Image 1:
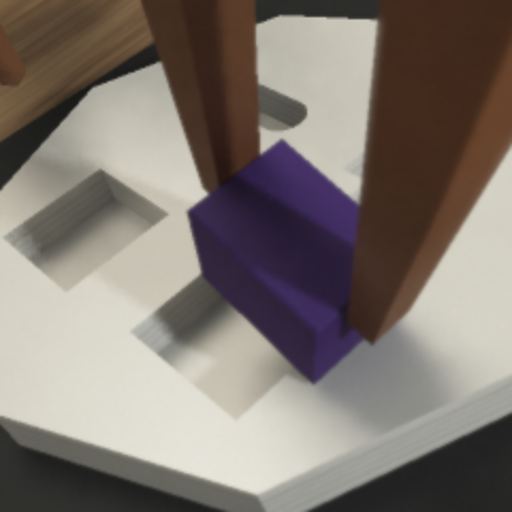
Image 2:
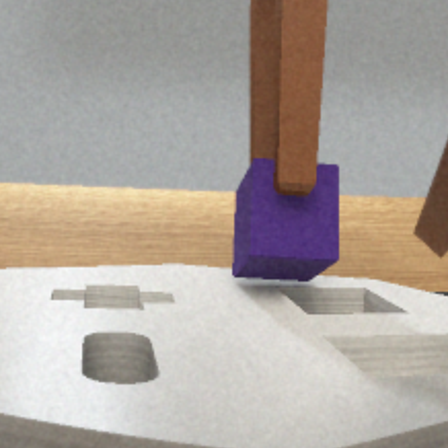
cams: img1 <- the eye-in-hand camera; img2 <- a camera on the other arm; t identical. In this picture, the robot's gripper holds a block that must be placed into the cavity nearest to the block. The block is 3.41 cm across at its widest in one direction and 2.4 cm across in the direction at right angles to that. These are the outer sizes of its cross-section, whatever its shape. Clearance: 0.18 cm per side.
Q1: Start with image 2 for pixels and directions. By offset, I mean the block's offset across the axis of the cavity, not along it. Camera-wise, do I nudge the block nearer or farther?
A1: nearer
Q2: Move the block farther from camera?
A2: No
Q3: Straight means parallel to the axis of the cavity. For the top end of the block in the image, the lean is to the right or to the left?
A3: left
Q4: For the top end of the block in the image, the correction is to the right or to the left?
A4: right
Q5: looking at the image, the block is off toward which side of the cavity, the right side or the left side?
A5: the left side
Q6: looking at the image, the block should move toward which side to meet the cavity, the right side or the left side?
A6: the right side
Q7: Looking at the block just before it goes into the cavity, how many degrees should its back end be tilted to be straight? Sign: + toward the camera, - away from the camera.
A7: +19°
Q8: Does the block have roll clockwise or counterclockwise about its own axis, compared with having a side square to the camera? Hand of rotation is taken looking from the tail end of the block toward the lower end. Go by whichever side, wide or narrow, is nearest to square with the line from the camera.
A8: counterclockwise
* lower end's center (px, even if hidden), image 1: (297, 294)
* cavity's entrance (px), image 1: (227, 332)
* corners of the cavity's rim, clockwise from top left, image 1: (129, 331), (219, 258), (331, 333), (236, 421)
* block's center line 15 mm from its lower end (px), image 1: (298, 261)
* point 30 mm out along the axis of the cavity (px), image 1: (185, 236)
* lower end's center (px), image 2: (282, 270)
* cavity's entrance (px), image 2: (338, 299)
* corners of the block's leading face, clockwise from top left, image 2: (251, 257), (336, 262), (308, 281), (234, 277)
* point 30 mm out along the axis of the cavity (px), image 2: (344, 191)
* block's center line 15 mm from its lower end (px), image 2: (283, 219)
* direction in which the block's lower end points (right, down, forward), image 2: [-0.01, 0.95, -0.33]
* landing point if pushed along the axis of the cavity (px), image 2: (281, 292)
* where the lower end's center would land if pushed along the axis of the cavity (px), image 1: (303, 313)
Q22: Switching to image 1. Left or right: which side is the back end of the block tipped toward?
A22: Right
